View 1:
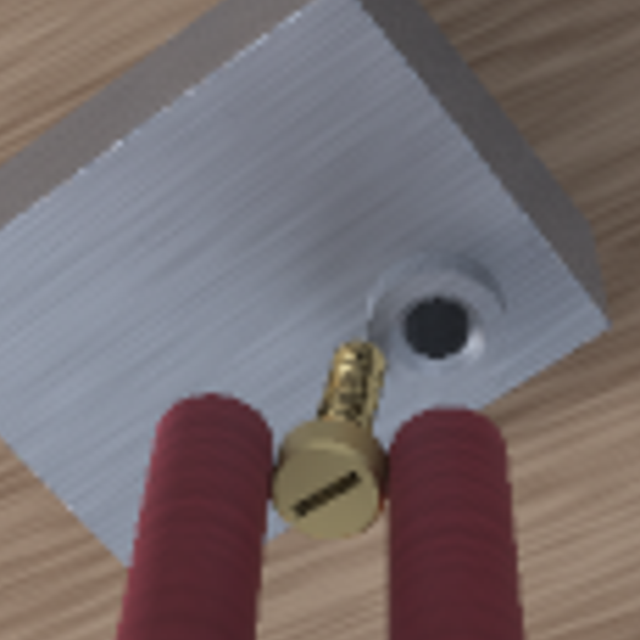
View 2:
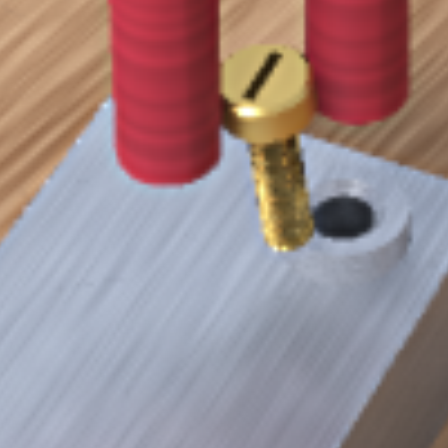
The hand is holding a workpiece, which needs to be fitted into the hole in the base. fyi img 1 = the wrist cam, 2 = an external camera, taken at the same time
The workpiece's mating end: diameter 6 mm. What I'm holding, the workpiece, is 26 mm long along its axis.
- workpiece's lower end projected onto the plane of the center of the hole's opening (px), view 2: (289, 245)
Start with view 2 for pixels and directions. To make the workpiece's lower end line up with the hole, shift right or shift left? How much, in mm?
right, 6.3 mm
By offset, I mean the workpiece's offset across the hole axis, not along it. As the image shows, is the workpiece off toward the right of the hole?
No
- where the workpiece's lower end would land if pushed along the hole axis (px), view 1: (360, 354)
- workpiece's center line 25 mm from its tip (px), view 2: (263, 80)
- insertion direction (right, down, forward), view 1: [0.01, -0.47, 0.89]
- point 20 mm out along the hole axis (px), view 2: (342, 82)
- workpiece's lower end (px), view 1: (359, 363)
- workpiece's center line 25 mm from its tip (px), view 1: (327, 490)
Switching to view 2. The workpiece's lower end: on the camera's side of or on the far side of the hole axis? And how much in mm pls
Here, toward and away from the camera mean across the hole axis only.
camera's side, 6.0 mm
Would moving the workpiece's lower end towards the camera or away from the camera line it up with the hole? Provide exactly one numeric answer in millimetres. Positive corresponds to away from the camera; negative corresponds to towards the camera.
6.0
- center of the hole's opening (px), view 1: (437, 335)
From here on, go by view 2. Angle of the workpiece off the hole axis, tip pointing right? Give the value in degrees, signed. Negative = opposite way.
6
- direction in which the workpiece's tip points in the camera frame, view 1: [0.12, -0.45, 0.89]
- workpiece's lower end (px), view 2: (289, 233)
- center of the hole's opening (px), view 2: (343, 208)
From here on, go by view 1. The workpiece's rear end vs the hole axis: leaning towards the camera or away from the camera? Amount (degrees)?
towards, 1 degree
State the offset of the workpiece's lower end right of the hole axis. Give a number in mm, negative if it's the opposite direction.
-8.4
